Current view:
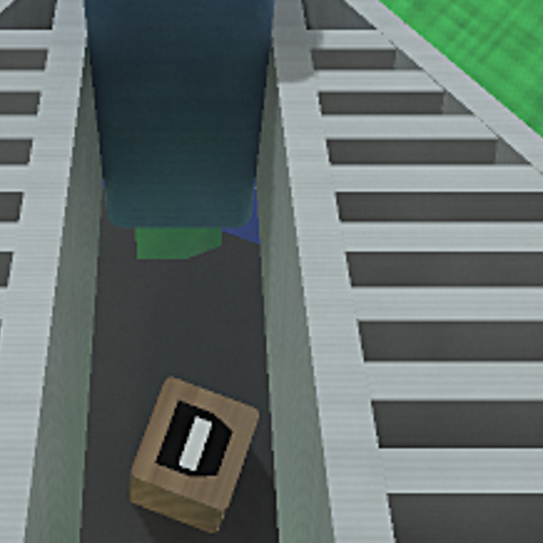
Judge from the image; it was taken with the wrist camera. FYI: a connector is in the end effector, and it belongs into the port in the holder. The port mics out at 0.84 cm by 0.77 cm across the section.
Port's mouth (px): [195, 442]
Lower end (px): [179, 217]
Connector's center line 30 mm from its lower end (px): [179, 46]
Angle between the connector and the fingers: 62°
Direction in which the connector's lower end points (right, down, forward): [0.00, 0.49, 0.87]

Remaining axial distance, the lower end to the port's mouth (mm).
Can't tell exactly from nearly end-on: about 57 to 77 mm. A side view would settle it.
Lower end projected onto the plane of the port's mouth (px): [155, 398]

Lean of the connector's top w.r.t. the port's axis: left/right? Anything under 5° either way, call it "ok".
ok

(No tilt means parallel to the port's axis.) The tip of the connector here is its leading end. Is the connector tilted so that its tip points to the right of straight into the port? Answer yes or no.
yes

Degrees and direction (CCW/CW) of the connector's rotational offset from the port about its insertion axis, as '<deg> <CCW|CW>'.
20 CCW

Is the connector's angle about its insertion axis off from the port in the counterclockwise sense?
Yes.

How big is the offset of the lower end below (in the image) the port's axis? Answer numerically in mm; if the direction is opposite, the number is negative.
-5.4

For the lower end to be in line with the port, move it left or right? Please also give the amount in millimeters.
Right, 5.0 mm

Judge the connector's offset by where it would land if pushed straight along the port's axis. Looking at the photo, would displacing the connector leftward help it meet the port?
No

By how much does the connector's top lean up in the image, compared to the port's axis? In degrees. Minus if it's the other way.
+1
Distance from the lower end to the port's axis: 7.4 mm
